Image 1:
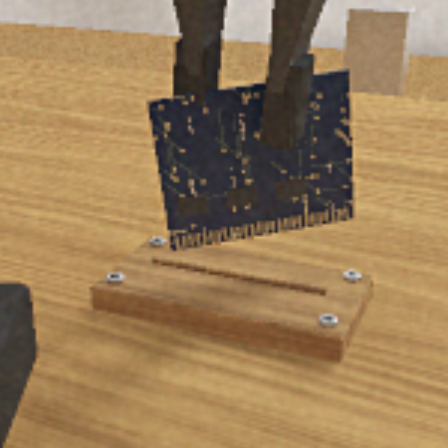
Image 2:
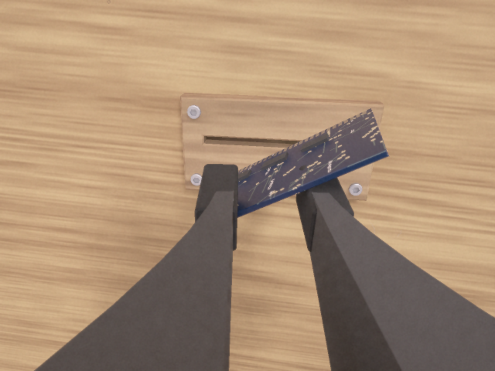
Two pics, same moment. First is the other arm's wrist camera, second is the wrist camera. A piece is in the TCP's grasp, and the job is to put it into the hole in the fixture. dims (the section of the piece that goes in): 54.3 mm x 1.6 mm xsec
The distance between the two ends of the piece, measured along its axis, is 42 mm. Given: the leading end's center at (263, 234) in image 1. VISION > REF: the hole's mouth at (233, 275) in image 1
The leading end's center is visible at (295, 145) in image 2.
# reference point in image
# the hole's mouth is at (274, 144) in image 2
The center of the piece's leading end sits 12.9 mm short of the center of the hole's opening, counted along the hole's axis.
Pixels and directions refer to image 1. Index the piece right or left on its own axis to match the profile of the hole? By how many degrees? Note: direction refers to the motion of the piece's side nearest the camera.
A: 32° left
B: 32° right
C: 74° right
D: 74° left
A

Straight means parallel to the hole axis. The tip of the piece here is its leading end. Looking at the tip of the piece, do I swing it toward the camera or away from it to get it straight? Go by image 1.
Away

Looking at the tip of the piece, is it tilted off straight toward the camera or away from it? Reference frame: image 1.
Toward

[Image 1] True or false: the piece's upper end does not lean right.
true

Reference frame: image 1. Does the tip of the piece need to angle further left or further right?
Further left

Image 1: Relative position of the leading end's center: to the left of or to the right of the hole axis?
Right

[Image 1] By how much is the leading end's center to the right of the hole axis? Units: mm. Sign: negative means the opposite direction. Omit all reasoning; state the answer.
8

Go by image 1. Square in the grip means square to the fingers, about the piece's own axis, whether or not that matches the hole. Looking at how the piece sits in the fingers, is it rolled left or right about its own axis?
Right

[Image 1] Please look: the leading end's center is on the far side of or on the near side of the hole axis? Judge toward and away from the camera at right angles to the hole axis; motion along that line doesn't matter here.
Far side

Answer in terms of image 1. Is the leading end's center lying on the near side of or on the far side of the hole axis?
Far side

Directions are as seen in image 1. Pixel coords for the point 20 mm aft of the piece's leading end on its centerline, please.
(256, 166)

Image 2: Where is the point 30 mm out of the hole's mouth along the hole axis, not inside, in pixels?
(271, 174)

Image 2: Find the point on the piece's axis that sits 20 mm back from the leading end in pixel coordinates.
(287, 166)

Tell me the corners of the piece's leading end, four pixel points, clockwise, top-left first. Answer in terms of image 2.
(231, 173), (368, 109), (370, 113), (233, 177)

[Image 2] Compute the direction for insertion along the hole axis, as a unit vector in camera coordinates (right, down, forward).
[0.10, -0.42, 0.90]

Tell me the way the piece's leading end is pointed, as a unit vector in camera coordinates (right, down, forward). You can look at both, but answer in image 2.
[0.23, -0.41, 0.88]

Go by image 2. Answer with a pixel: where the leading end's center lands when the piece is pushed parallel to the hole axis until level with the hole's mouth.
(294, 135)

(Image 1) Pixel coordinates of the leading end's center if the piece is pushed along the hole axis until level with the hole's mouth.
(261, 274)
